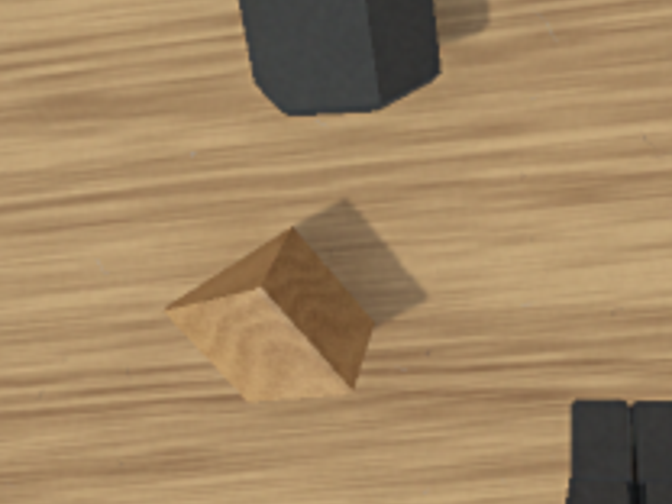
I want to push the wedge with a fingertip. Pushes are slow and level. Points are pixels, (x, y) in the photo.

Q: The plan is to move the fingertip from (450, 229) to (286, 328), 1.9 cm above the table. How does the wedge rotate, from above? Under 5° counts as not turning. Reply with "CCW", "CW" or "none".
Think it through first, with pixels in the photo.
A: In the photo, it goes mostly left.
The center of mass is at (278, 325). Projected to the push's height, it's at (272, 337).
The push's line passes through the center of mass.
Pushing left, through the center of mass, slides it with almost no turn.
Answer: none
